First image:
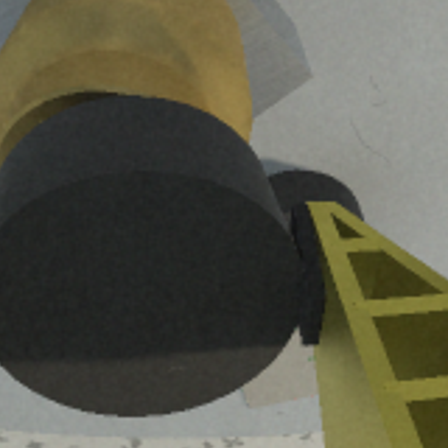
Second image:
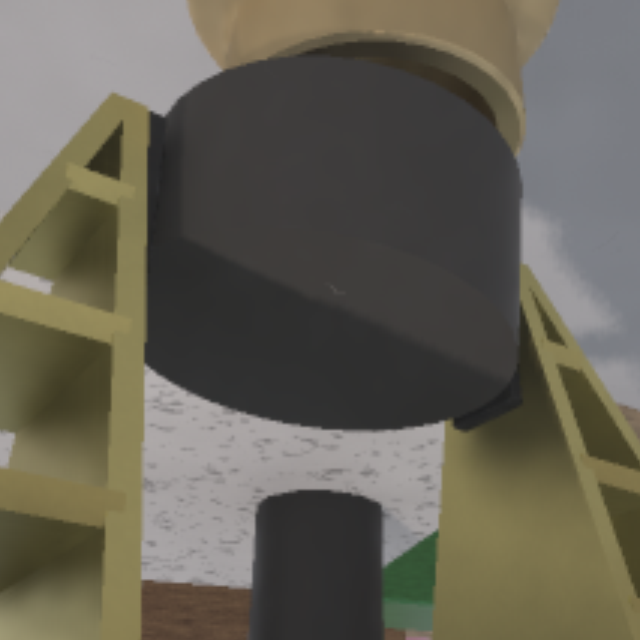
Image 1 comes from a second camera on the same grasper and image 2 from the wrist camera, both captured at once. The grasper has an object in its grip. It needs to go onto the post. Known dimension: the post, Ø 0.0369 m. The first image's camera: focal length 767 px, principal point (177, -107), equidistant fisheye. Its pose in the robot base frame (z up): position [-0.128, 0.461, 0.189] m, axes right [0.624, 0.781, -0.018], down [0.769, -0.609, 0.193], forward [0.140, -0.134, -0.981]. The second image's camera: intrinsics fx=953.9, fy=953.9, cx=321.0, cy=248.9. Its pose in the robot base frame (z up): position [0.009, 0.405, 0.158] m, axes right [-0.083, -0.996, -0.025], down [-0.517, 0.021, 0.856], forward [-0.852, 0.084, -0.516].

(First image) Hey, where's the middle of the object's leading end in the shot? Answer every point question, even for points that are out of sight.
(131, 220)
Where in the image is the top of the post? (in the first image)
(103, 190)
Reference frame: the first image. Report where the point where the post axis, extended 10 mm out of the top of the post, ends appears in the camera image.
(96, 226)
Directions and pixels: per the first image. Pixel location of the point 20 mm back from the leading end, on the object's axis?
(139, 307)
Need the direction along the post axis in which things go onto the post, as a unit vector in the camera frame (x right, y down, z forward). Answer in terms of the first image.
[0.02, -0.19, 0.98]
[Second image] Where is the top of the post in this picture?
(372, 143)
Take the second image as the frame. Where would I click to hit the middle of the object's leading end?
(335, 187)
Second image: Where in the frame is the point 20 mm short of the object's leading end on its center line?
(311, 340)
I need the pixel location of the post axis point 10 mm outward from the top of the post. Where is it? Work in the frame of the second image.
(372, 211)
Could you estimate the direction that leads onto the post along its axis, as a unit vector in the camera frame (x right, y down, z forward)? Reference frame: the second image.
[0.03, -0.86, 0.52]
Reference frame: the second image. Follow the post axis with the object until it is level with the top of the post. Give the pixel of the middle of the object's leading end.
(337, 128)
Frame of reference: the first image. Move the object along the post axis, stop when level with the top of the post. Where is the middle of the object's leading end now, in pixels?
(135, 190)
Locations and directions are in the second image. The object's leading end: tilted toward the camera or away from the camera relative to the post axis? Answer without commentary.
away
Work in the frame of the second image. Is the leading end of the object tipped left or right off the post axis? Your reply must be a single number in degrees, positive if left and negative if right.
-6
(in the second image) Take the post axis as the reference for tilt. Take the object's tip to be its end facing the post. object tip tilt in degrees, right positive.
6
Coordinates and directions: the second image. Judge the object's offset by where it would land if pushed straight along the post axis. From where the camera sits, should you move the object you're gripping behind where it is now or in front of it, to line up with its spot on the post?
Behind
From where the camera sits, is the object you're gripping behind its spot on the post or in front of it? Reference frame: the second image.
In front
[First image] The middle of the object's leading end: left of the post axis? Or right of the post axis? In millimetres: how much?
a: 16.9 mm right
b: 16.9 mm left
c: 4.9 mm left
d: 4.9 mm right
d
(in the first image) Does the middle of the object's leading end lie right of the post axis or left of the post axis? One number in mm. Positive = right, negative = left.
+4.9
